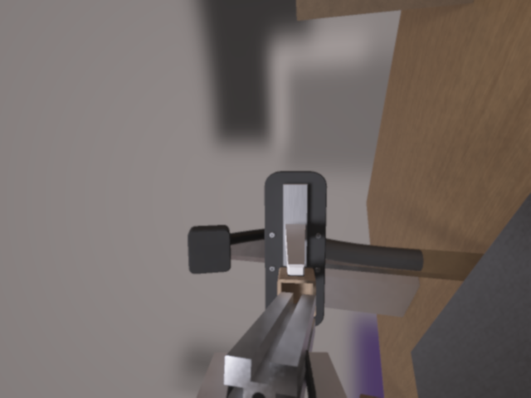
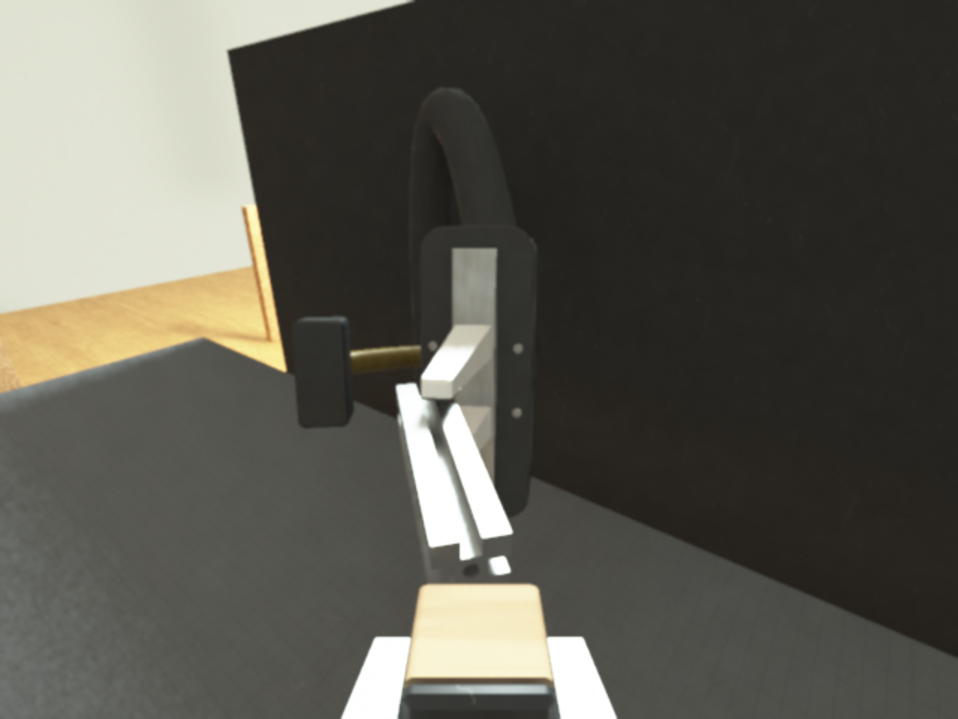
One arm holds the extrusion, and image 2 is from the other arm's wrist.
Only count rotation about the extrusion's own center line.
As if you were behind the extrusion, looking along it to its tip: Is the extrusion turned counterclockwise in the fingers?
No

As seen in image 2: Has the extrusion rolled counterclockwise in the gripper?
Yes

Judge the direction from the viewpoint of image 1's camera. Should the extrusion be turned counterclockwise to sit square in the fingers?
Yes

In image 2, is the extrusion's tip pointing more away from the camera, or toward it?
Toward
